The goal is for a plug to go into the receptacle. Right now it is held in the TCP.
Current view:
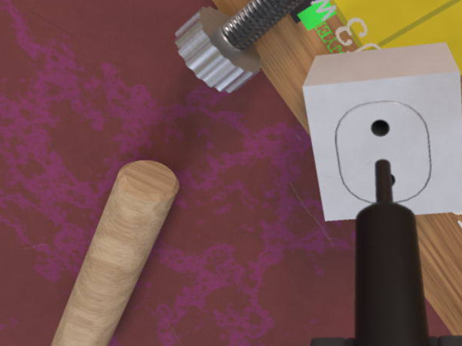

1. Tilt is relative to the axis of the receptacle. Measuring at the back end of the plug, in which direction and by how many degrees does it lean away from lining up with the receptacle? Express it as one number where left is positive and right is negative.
-2°
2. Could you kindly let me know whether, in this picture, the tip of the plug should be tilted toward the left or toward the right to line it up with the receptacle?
The tip should be tilted toward the right.
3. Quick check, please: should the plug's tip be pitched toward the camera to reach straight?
No
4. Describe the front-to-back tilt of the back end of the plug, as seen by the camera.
Leaning away from the camera
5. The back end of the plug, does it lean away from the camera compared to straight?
Yes
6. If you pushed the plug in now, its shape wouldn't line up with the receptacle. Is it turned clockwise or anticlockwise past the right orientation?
It's turned clockwise past it.
